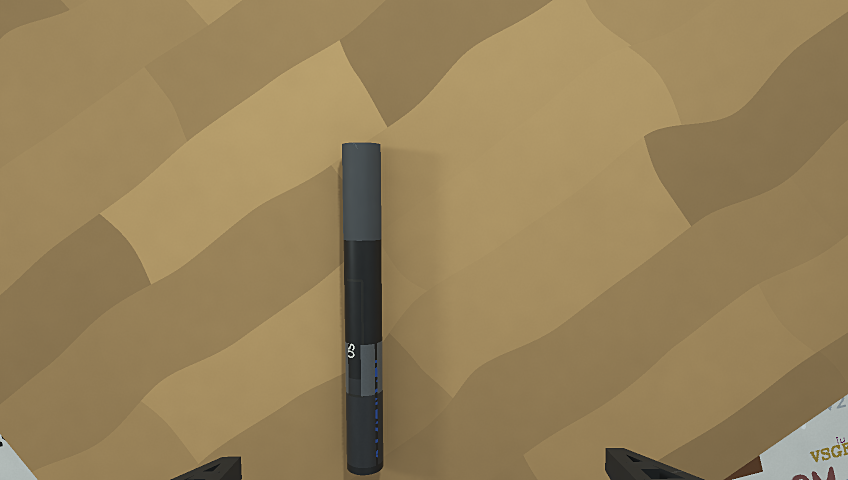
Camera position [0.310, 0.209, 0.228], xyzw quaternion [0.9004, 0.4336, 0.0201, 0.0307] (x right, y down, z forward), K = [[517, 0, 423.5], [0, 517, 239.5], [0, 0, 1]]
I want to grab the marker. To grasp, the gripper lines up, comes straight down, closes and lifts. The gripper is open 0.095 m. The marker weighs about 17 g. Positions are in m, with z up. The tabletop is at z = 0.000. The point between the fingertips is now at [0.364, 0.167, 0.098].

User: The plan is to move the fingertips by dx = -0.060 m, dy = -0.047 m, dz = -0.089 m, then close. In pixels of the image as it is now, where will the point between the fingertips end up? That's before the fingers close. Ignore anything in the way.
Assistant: [249, 319]

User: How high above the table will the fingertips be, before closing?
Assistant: 0.009 m

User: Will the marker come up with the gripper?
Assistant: No
